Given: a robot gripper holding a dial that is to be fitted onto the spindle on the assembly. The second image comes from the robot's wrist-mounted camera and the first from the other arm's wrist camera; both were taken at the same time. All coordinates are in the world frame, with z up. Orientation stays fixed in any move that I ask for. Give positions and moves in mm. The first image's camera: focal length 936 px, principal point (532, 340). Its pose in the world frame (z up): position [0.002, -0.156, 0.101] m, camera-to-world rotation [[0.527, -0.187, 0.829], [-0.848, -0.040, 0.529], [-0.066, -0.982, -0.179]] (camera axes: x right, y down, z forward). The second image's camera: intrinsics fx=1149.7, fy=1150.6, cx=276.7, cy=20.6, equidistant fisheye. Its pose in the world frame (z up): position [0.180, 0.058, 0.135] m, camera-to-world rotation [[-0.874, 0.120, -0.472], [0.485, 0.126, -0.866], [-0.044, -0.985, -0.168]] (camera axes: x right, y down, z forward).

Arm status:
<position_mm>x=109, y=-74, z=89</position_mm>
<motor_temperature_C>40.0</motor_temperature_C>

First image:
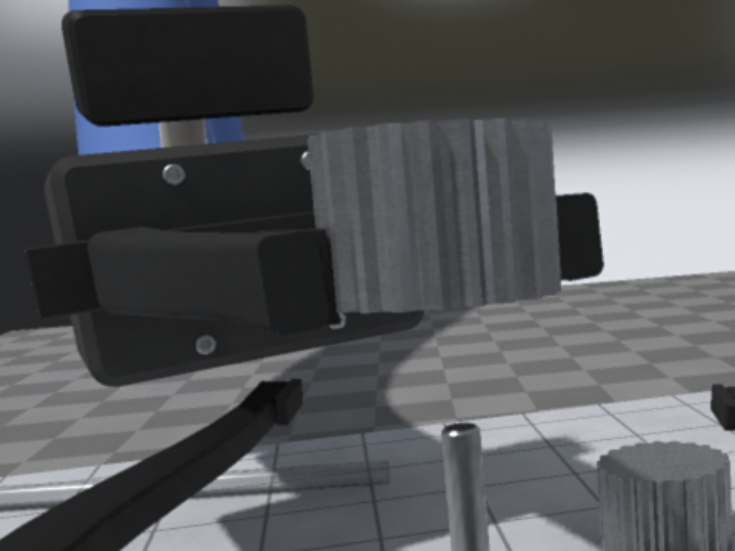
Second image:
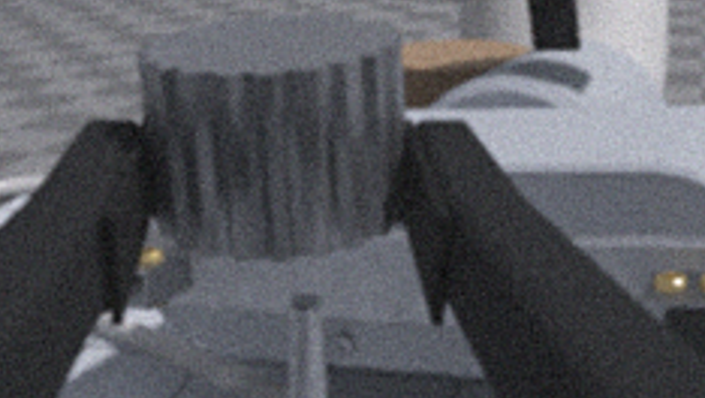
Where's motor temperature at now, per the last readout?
40.0 C
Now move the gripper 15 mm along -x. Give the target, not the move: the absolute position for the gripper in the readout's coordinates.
x=94, y=-74, z=89
